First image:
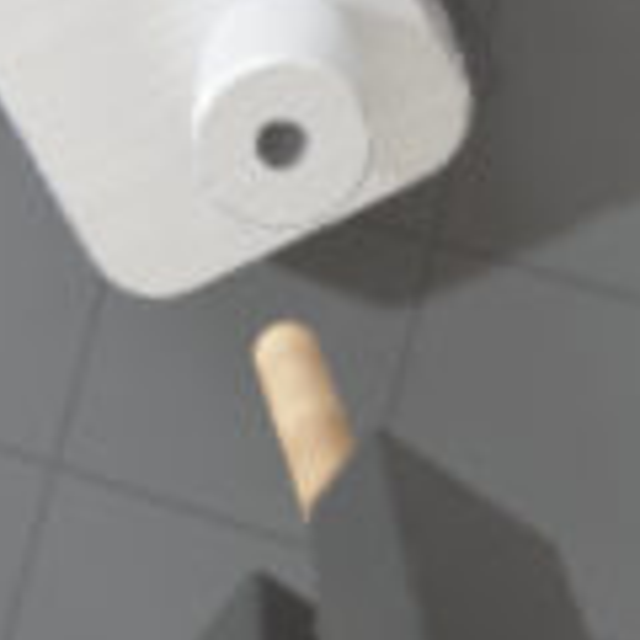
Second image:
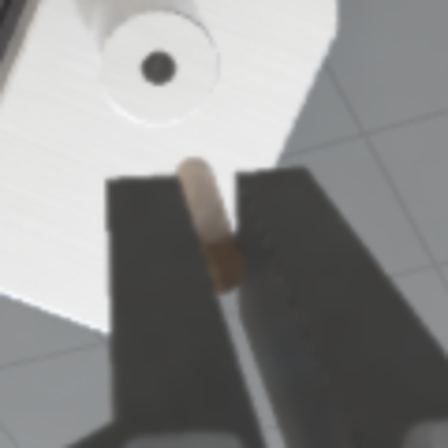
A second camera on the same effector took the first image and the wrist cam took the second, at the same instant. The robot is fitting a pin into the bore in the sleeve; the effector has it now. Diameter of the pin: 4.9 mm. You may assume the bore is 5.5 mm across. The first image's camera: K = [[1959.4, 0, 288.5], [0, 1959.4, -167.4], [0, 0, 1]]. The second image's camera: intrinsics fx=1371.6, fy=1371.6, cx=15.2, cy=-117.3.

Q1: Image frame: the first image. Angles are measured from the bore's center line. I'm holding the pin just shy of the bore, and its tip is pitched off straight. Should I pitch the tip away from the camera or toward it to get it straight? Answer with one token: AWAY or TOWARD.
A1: AWAY
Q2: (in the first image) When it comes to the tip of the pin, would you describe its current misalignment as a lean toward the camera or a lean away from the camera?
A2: Toward
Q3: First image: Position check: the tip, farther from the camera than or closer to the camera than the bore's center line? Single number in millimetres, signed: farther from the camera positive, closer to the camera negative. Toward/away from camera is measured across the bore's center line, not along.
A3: 0
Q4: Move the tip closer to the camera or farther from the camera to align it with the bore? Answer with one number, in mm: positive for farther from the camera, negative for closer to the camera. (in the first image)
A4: 0
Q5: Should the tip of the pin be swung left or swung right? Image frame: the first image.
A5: It should be swung right.
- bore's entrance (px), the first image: (281, 144)
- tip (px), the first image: (286, 351)
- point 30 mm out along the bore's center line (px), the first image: (280, 268)
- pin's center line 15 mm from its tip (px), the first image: (324, 458)
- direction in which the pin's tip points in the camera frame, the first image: [-0.18, -0.25, 0.95]
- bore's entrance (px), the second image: (158, 68)
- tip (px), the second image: (194, 176)
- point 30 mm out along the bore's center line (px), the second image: (180, 138)
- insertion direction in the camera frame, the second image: [0.01, -0.17, 0.99]
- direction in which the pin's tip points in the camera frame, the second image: [0.08, 0.01, 1.00]
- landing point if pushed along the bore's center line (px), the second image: (158, 63)
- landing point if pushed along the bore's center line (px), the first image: (287, 148)
